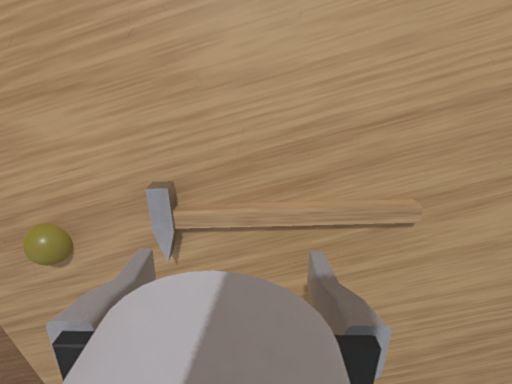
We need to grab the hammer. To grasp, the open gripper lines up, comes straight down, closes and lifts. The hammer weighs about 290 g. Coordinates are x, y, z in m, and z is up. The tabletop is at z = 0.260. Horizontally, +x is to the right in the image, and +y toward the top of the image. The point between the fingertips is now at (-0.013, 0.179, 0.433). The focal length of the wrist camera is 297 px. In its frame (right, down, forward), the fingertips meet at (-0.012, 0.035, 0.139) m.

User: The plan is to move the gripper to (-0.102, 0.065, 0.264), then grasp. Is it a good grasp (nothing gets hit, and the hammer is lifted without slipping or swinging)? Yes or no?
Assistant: No

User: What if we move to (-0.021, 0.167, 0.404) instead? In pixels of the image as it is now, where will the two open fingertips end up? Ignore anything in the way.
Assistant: (159, 252) and (285, 254)

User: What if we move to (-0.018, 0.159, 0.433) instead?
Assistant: (149, 298) and (295, 301)
